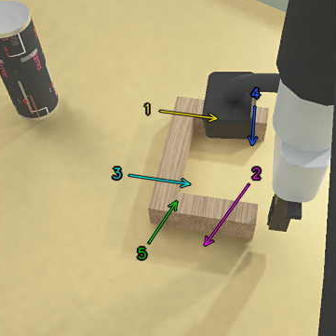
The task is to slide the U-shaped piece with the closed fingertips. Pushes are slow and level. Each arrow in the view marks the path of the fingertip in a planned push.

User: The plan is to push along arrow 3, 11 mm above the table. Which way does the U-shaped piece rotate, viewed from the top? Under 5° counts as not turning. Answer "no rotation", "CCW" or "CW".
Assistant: CCW
